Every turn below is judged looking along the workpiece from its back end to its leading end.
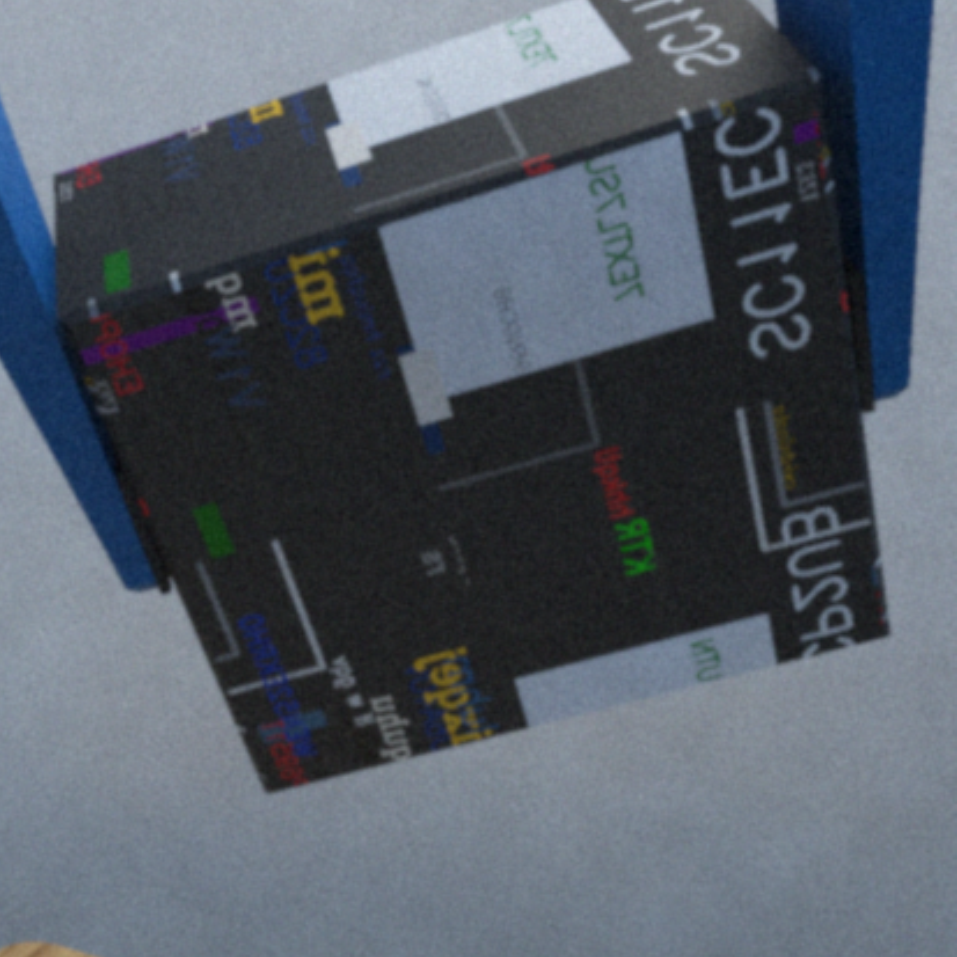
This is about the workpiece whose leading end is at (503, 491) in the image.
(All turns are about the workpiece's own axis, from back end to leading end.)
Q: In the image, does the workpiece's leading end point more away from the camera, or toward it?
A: Toward
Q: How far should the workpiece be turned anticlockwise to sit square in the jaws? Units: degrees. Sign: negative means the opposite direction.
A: 2
